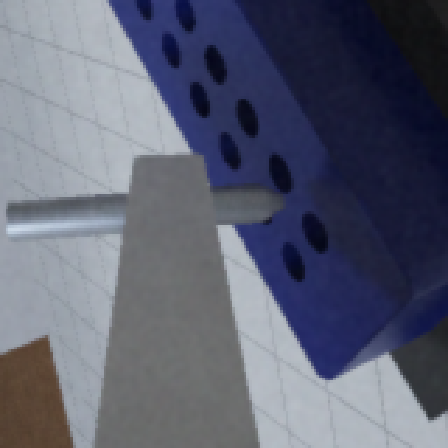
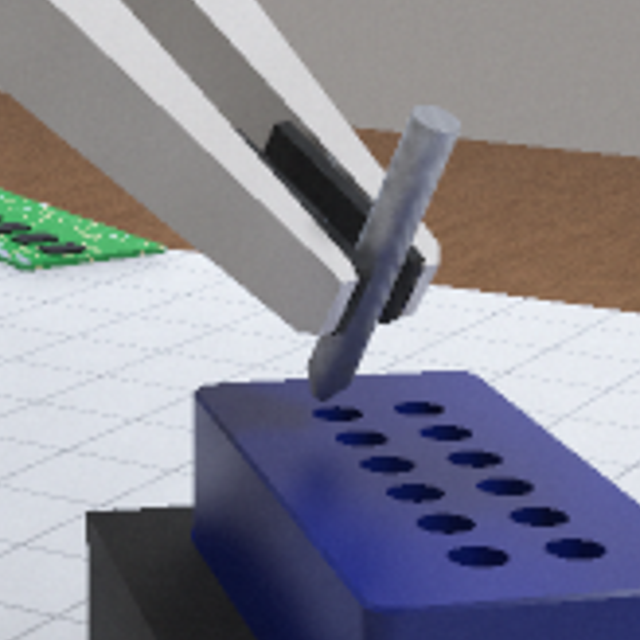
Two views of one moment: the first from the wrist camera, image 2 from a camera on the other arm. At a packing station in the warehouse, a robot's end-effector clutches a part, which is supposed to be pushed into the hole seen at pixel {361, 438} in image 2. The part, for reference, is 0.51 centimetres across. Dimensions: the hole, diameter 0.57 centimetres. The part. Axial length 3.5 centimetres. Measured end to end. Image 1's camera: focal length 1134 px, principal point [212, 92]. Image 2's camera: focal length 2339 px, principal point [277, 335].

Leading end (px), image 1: [283, 200]
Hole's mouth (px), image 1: [280, 174]
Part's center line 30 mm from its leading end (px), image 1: [47, 218]
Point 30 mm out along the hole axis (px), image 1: [76, 252]
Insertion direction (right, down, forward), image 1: [0.85, -0.28, 0.45]
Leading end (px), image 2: [320, 395]
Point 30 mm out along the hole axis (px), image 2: [368, 153]
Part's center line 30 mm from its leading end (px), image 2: [419, 159]
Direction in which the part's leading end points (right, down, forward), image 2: [-0.32, 0.79, 0.53]
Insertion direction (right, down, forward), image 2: [-0.01, 0.97, 0.25]
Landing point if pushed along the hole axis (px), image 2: [319, 427]
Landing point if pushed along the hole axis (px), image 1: [305, 191]
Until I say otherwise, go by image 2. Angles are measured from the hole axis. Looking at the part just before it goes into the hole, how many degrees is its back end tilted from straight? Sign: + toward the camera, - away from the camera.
+19°
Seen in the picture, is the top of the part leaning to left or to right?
right
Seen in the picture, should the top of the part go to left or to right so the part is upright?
left
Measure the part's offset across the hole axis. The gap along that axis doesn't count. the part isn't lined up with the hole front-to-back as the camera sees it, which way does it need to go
forward, toward the camera
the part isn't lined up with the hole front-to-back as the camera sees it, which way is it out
back, away from the camera
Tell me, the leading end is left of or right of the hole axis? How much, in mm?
Left, 4.4 mm
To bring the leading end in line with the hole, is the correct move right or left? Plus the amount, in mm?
Right, 4.4 mm
